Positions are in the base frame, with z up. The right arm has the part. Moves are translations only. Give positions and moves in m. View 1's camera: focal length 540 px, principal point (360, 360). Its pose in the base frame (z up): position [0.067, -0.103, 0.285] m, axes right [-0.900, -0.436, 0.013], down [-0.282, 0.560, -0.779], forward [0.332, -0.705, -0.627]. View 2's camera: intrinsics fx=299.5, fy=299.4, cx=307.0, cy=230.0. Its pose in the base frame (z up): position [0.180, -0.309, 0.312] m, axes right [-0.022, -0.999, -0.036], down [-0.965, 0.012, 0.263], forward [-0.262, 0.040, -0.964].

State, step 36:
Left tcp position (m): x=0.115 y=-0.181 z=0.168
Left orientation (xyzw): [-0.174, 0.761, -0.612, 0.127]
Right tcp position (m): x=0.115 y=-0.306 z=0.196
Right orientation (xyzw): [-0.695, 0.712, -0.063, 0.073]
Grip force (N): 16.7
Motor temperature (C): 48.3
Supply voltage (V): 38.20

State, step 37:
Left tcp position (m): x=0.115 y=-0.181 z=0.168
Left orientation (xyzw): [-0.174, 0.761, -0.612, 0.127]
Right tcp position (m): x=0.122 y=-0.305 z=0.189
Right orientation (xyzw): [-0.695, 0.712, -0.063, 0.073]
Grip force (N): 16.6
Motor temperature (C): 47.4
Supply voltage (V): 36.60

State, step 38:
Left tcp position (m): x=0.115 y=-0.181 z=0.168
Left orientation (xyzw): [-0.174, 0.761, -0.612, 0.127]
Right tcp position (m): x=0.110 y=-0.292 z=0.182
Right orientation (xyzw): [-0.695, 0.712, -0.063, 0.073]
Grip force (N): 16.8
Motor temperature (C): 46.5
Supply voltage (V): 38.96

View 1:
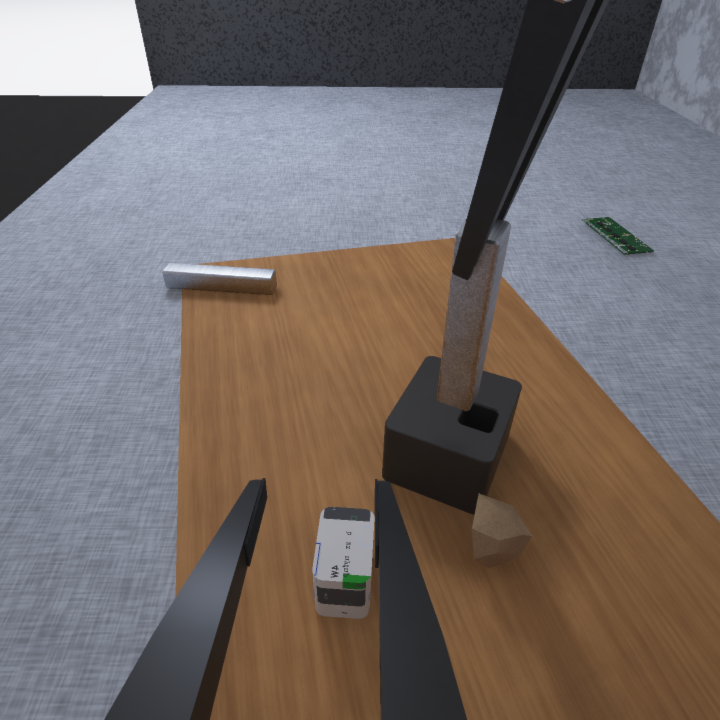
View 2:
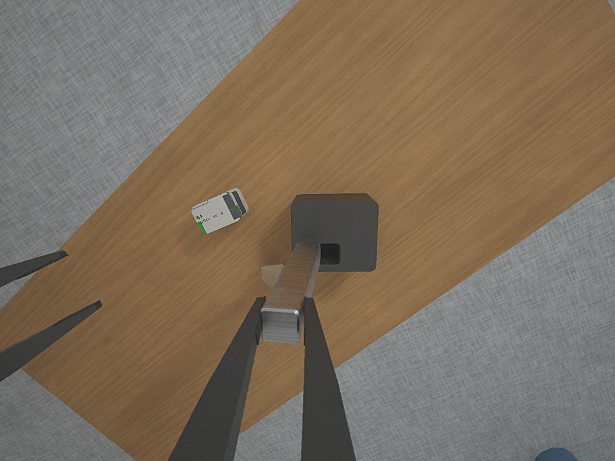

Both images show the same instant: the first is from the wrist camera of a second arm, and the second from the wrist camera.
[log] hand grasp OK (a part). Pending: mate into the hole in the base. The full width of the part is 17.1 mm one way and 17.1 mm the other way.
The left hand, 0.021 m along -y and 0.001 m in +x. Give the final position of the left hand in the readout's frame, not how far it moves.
x=0.116 y=-0.202 z=0.168
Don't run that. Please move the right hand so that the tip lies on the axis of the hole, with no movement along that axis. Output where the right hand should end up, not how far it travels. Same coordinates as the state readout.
x=0.100 y=-0.307 z=0.182
